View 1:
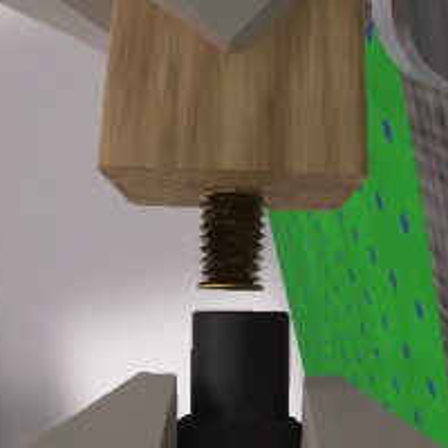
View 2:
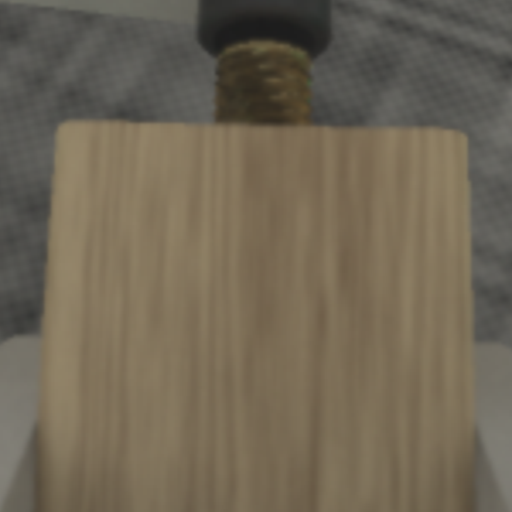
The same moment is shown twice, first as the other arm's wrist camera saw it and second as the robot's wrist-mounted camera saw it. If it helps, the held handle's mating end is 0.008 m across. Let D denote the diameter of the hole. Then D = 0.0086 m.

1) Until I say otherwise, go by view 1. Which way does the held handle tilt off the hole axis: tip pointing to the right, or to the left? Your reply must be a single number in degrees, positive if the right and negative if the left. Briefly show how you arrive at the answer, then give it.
Tip at (230, 289)
20 mm back along its center line: (235, 121)
If it were straight, that would be at (234, 121)
The difference has a component of 1.7 px to the right
At about 8.35 px/mm, that's 1.7 / 8.35 = 0.2 mm
Its back end leans asin(0.2 / 20) = 1° that way, so its tip points to the left
Answer: -1

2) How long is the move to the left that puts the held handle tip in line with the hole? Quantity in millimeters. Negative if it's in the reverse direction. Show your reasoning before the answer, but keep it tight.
Tip at (230, 289), hole at (241, 311)
Gap along the axis ≈ 2.4 mm
Pushed straight in, it lands at (230, 310)
Its miss has a component of 11.1 px to the left
Scale that way ≈ 8.7 px/mm
Offset = 11.1 / 8.7 = 1.3 mm
Answer: -1.3
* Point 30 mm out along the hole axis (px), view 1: (246, 62)
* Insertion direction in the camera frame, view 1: [-0.01, 0.98, -0.22]
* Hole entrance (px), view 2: (264, 42)
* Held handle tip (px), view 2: (264, 61)
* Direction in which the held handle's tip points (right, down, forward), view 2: [0.01, -0.87, 0.49]
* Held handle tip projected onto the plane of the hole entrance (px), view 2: (264, 35)
